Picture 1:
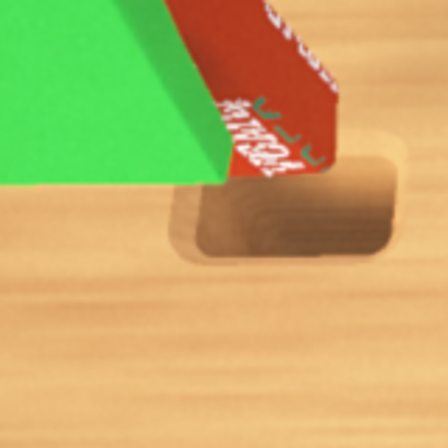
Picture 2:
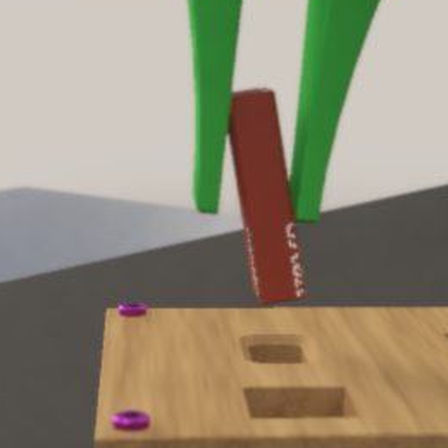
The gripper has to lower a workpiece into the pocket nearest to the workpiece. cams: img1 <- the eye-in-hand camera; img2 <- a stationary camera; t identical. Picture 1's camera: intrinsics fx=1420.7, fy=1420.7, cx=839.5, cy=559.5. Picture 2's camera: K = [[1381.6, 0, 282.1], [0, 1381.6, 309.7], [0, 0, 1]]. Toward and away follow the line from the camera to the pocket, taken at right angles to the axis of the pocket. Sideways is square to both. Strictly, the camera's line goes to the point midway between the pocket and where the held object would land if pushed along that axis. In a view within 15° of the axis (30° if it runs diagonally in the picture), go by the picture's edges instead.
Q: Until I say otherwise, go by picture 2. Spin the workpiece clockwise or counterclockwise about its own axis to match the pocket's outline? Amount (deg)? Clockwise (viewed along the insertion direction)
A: 0 degrees
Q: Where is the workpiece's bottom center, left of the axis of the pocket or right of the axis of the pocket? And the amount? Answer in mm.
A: 0.0 mm
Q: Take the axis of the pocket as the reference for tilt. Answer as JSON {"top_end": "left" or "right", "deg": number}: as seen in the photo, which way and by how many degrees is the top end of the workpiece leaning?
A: {"top_end": "left", "deg": 10}
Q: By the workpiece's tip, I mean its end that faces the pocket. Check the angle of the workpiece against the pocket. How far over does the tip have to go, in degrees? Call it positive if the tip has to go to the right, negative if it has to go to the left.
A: -10°
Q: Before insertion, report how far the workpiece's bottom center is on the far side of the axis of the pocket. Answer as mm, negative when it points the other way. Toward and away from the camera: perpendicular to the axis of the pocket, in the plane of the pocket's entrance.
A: -0.2
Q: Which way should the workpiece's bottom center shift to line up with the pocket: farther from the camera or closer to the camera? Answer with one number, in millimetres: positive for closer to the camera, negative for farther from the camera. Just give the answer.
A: -0.2
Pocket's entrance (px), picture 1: [290, 196]
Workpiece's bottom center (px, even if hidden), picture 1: [243, 128]
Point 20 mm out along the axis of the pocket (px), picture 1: [191, 59]
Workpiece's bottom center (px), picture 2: [279, 293]
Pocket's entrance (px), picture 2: [278, 348]
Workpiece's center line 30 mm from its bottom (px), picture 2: [254, 136]
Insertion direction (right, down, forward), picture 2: [-0.02, 0.97, 0.23]
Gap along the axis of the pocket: 10.8 mm
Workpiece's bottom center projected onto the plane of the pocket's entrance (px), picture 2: [278, 348]
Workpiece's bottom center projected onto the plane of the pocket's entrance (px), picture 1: [292, 196]
